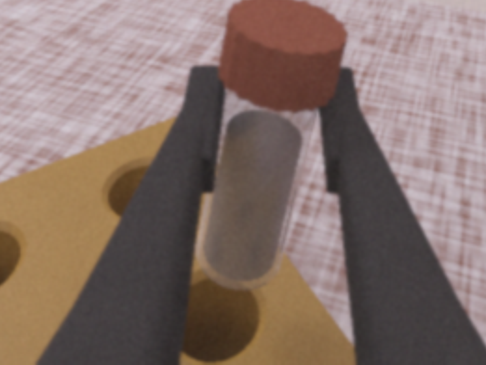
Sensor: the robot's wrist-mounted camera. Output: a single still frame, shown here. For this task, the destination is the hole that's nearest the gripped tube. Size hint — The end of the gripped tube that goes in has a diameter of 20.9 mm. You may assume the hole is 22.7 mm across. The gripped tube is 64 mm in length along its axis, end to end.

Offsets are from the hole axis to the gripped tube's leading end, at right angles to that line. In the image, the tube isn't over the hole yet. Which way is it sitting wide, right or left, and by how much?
Right, 6.1 mm

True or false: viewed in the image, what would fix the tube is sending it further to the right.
False

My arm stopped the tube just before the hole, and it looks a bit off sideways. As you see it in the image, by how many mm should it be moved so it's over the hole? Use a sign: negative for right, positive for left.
+6.1 mm

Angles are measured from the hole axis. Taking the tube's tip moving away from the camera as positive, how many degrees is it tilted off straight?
-3°

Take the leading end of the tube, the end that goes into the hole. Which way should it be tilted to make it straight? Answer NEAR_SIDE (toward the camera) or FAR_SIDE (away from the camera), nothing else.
FAR_SIDE

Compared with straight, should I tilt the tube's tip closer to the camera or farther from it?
Farther from the camera.

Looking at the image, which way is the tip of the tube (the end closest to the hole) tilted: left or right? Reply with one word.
left

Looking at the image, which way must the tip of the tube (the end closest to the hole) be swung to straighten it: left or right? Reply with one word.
right
